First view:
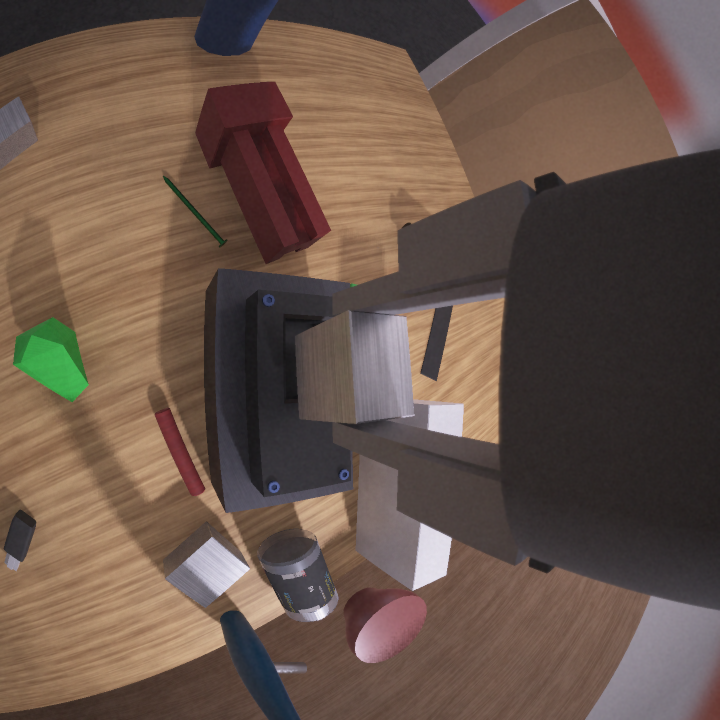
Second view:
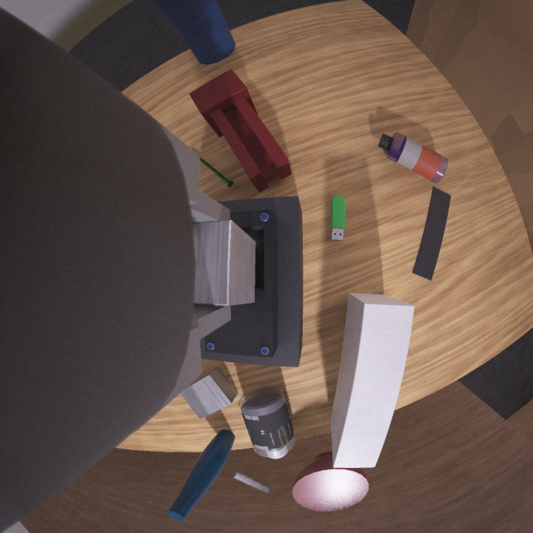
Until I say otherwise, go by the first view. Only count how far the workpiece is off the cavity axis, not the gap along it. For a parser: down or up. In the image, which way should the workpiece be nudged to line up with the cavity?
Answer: up
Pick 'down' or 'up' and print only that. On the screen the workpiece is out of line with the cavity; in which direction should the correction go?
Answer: up
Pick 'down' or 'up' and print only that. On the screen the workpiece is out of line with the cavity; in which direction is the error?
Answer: down
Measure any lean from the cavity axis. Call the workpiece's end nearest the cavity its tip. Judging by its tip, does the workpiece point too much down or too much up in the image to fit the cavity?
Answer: down
